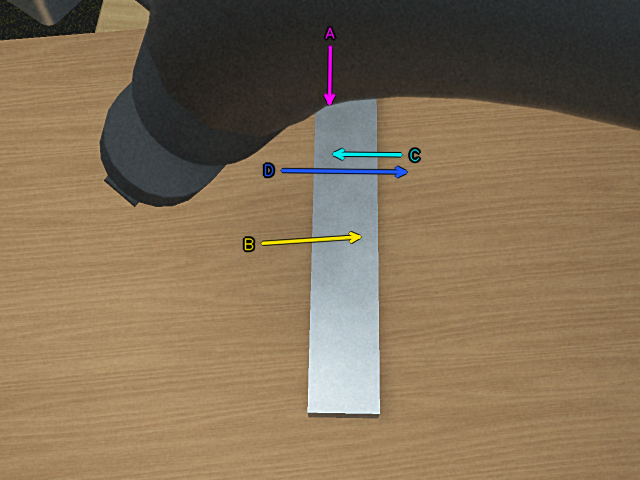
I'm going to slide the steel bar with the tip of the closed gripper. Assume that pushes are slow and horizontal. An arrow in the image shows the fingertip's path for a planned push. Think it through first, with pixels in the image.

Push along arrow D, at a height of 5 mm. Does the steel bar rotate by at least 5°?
Center of mass: (344, 230)
Path: (282, 170) to (405, 172)
Looking along the push, its line passes 48 mm left of the center of mass.
Pushing on the left turns it clockwise.
Answer: Yes
